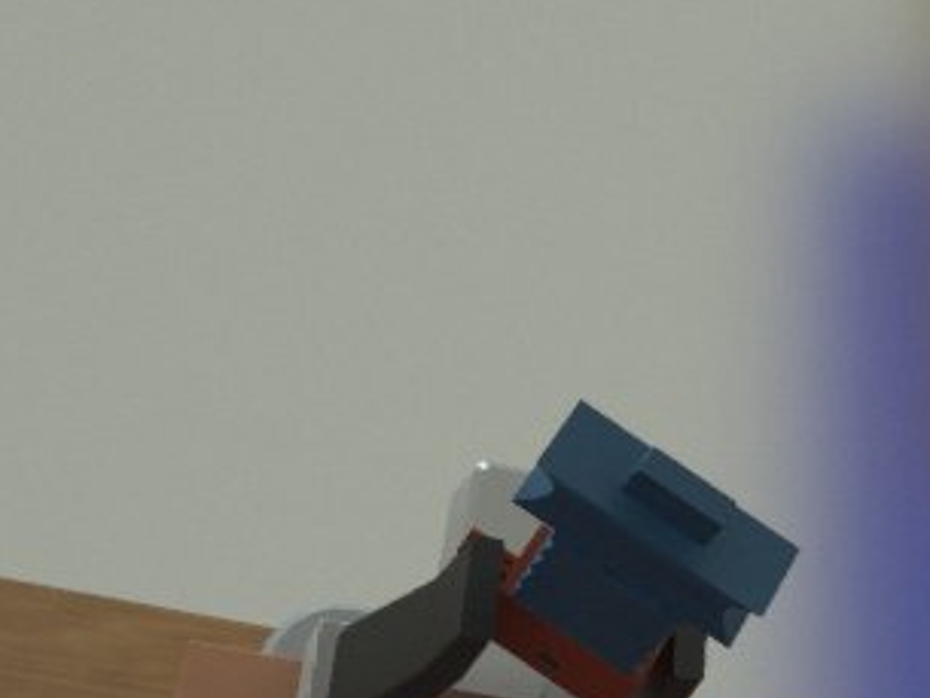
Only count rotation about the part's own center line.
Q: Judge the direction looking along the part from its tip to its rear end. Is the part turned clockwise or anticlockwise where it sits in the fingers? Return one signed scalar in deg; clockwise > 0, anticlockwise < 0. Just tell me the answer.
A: 25

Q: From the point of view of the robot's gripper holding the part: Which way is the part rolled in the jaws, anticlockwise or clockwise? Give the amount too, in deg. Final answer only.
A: 25° anticlockwise

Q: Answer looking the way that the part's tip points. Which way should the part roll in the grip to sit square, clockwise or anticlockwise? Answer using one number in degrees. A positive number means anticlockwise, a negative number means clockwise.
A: -25

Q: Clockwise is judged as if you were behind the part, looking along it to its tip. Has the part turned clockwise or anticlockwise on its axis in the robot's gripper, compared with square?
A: anticlockwise
